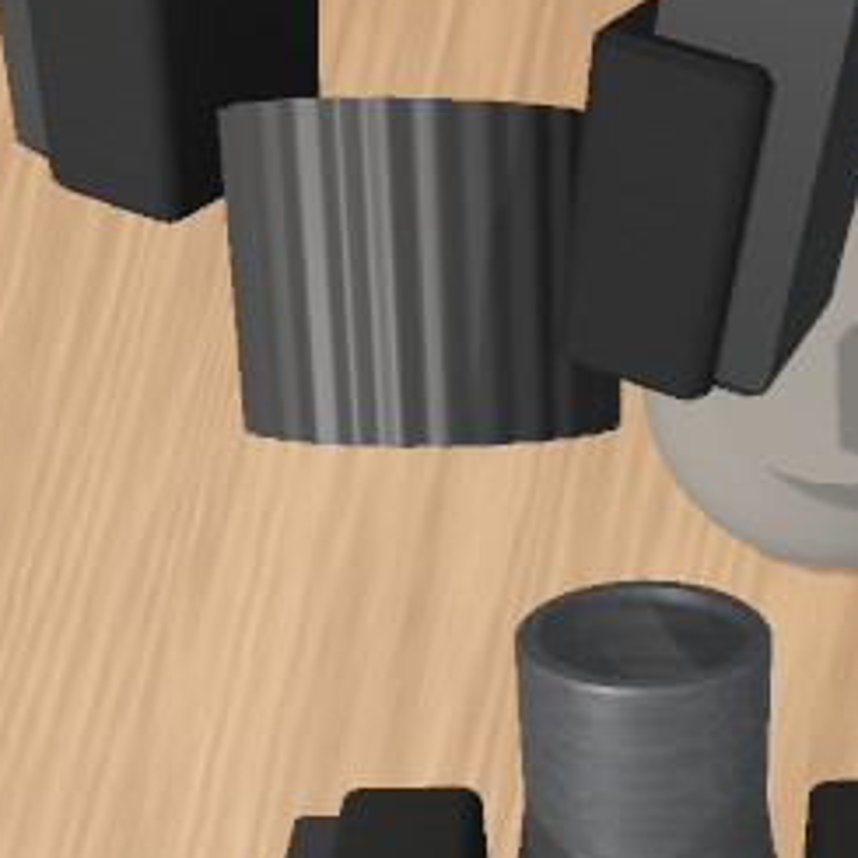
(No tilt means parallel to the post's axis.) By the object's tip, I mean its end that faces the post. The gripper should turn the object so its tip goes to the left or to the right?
So the tip goes to the right.

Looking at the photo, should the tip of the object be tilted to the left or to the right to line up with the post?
To the right.

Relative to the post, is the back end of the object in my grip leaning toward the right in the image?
Yes

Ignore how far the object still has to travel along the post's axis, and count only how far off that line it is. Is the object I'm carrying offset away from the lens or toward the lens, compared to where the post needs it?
It's offset away from the lens.

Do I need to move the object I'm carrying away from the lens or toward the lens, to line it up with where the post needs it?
I need to move it toward the lens.

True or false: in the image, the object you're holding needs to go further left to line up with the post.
False

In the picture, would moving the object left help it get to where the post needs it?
No

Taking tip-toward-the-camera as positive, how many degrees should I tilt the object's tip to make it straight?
-11.1 degrees
